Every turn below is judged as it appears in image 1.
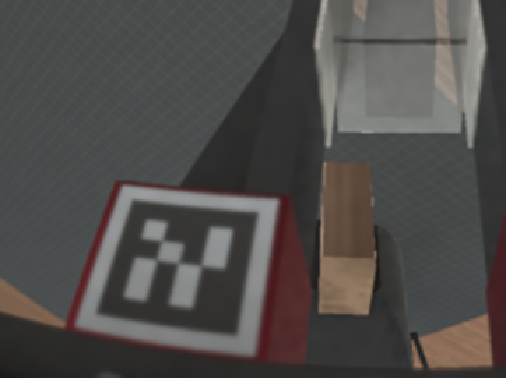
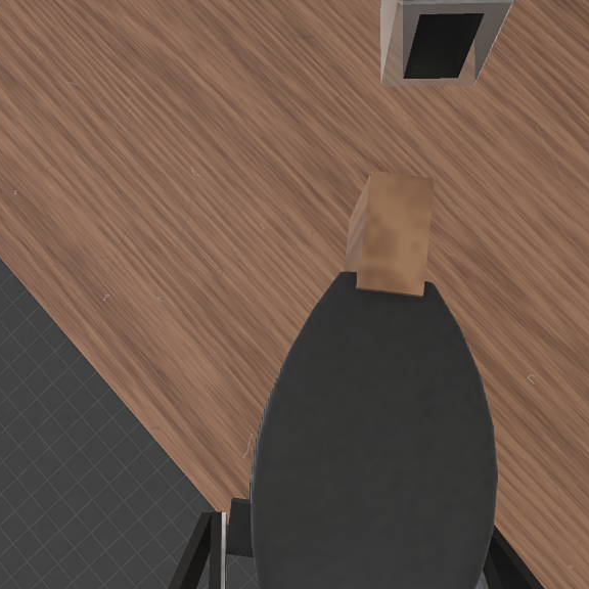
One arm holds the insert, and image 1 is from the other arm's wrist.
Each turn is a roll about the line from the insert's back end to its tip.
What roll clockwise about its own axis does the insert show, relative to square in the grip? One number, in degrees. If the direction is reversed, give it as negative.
0
